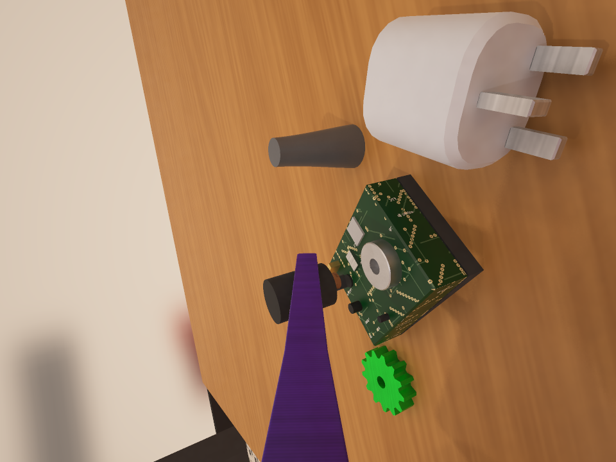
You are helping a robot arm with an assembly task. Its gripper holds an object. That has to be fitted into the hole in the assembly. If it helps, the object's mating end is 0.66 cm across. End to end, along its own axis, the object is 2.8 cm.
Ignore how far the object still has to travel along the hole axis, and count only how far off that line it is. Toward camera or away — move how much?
3.8 mm away from the camera.
